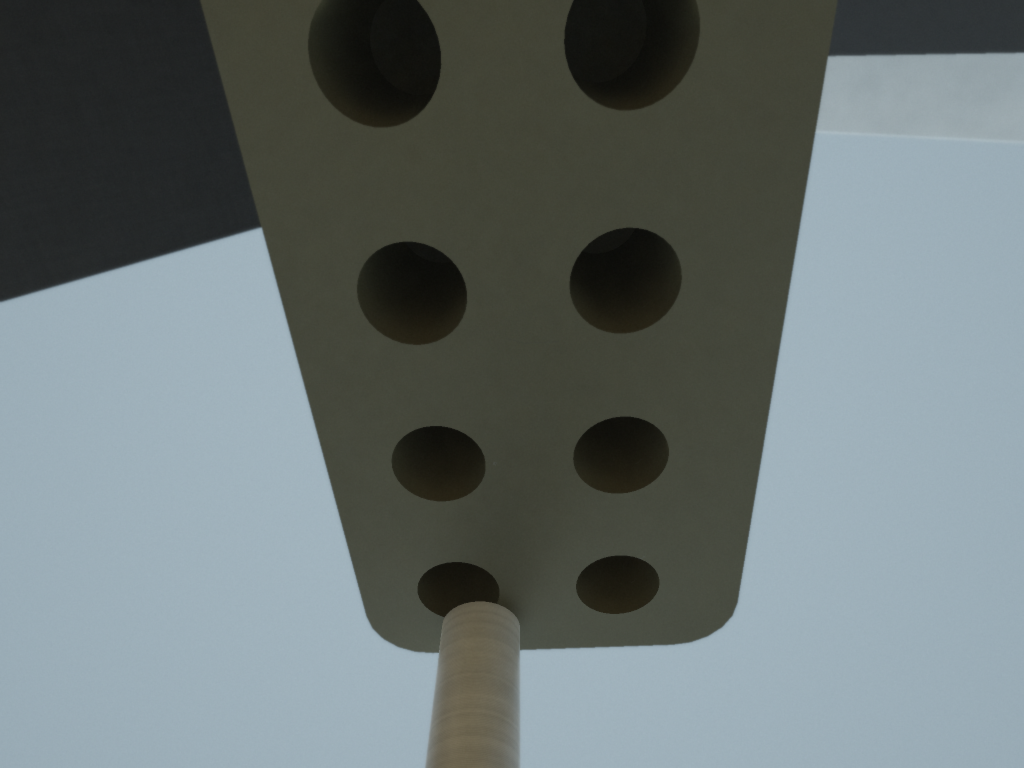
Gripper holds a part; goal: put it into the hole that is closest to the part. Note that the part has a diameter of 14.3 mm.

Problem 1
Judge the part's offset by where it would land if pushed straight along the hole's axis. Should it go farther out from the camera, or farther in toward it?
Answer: Farther in toward the camera, 7.5 mm.

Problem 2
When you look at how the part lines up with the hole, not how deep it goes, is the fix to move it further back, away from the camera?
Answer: No

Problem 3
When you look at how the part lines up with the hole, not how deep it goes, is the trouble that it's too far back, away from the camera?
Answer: Yes

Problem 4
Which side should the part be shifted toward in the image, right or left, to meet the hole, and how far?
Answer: Left, 4.6 mm

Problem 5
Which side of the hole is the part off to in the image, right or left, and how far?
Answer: Right, 4.6 mm
